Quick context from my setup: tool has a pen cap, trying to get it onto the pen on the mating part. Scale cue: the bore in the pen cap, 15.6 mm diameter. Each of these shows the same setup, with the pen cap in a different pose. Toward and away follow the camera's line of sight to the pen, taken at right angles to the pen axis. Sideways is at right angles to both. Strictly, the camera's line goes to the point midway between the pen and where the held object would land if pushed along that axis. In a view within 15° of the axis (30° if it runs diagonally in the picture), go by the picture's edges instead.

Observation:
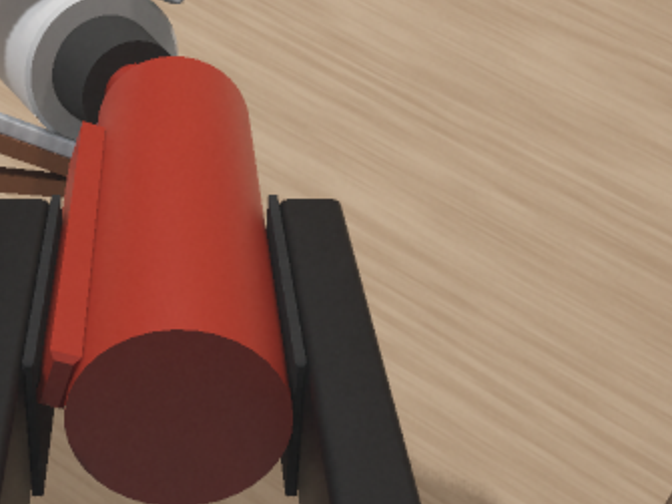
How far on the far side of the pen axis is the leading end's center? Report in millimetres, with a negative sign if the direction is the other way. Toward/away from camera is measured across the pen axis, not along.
-0.1
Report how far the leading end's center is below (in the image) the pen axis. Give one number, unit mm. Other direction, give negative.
-0.1
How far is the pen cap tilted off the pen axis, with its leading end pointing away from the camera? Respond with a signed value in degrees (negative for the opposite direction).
16
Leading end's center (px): (173,125)

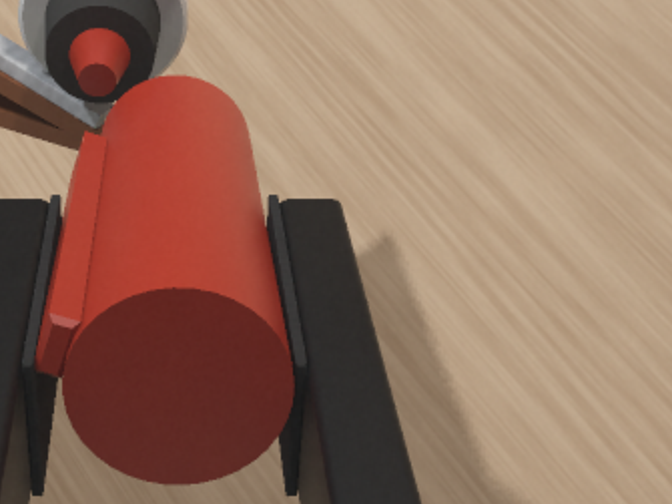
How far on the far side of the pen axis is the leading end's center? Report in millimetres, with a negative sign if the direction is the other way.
6.0
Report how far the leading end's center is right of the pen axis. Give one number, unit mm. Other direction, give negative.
9.5
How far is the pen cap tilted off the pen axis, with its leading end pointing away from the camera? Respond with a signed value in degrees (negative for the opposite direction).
12
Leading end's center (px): (175,146)

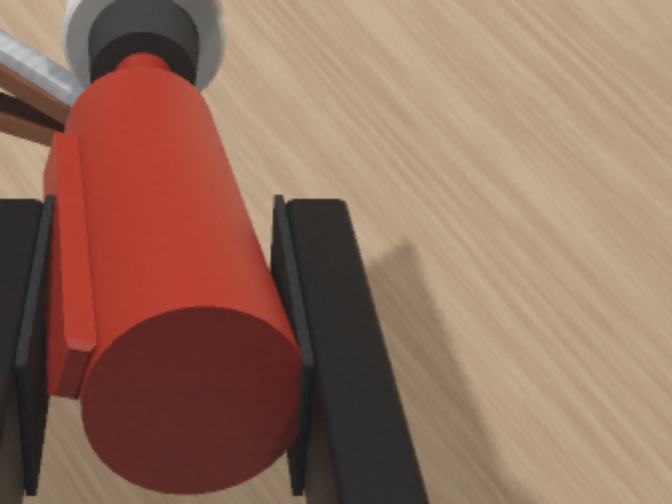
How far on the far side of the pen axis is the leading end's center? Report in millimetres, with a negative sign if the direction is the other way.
-0.1
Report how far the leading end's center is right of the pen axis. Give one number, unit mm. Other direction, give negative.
-0.2
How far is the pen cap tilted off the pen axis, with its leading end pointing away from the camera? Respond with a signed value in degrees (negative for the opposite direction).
10
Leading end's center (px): (139,137)

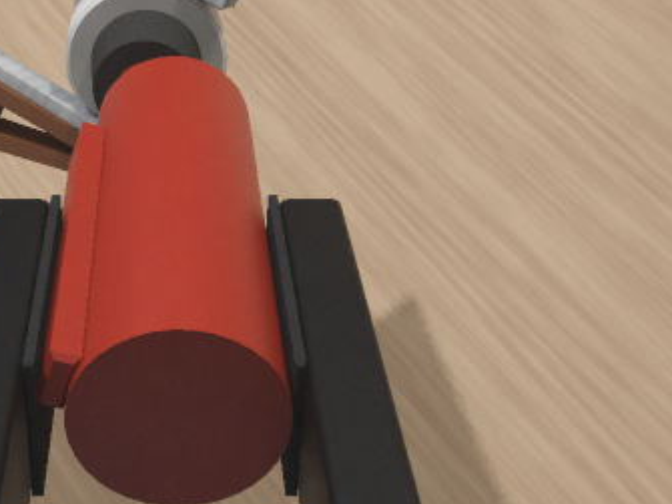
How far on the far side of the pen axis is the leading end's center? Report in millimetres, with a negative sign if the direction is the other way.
-1.5
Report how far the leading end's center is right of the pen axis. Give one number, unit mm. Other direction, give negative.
3.5
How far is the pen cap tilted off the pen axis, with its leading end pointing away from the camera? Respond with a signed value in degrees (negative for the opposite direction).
0
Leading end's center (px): (173,125)

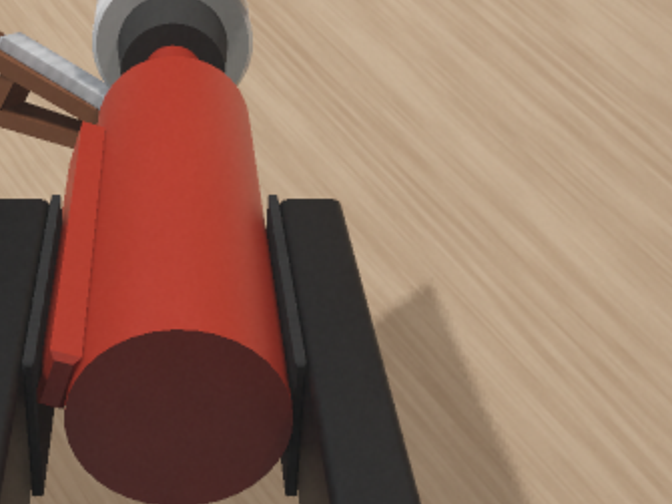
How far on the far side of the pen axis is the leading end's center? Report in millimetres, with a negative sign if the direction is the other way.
0.0
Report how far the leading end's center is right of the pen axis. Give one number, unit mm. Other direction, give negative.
0.0
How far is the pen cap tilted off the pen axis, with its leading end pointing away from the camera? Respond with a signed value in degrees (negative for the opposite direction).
0
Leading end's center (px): (173,125)

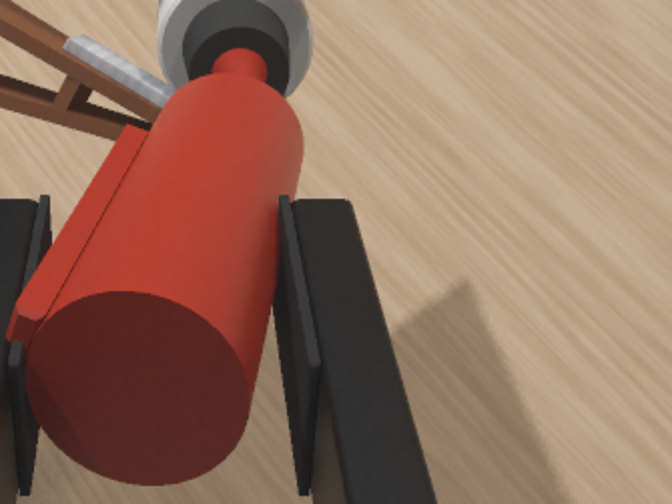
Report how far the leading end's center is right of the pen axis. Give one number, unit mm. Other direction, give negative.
-2.4
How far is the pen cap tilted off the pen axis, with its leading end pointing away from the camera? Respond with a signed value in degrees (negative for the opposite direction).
7
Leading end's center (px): (228,144)

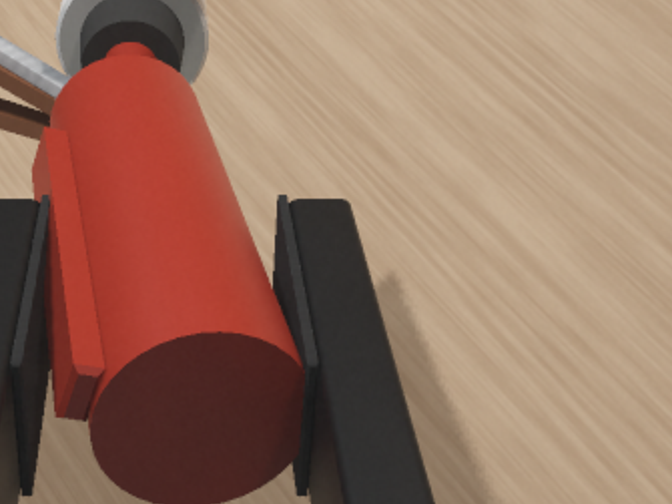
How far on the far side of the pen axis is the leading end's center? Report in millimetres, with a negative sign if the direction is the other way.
-2.8
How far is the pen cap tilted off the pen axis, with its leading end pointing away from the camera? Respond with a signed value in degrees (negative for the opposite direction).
0
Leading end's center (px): (125,124)

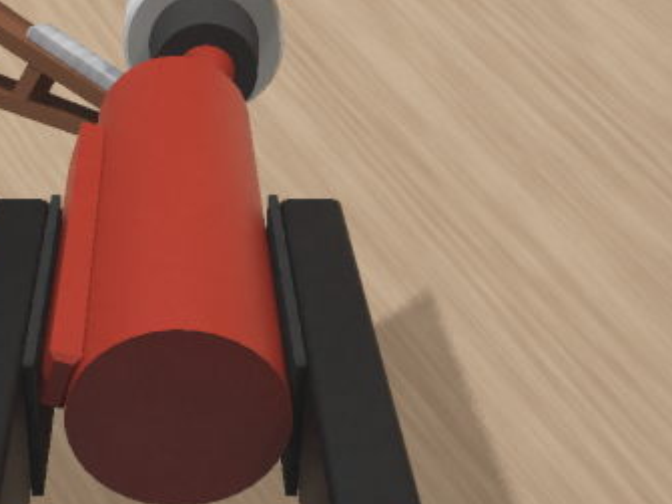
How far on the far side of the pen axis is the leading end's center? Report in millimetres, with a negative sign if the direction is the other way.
-0.2
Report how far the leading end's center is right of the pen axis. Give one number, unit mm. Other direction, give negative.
-4.2
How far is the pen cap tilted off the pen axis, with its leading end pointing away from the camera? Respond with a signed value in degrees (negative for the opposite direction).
0
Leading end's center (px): (173,125)
